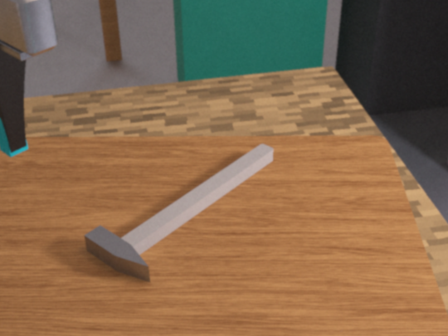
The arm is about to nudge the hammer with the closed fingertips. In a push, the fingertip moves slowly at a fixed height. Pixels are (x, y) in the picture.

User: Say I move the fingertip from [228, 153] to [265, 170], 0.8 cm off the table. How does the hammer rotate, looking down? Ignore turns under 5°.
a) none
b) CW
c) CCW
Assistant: b
